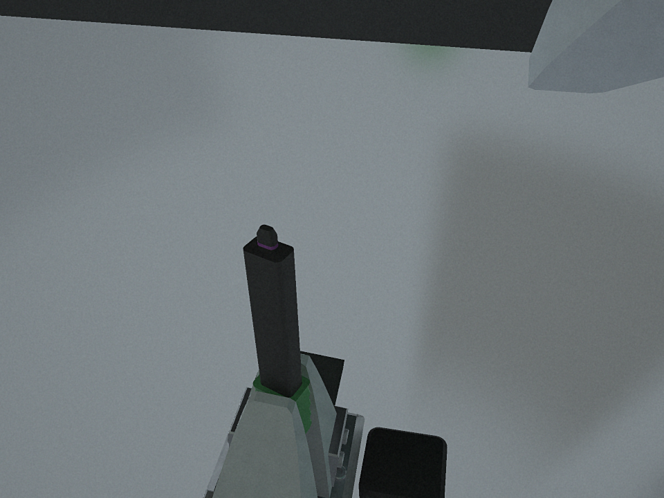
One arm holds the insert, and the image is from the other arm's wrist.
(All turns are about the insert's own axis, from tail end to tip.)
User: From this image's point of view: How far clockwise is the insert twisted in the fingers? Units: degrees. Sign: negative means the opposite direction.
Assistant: 20.3
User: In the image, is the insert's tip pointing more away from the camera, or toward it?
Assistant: toward
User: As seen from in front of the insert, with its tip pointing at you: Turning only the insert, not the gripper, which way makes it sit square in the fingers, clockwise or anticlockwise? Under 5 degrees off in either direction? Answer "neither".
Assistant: anticlockwise
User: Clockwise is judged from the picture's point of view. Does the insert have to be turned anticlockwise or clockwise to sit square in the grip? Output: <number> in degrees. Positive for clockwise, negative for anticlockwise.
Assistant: -20.3
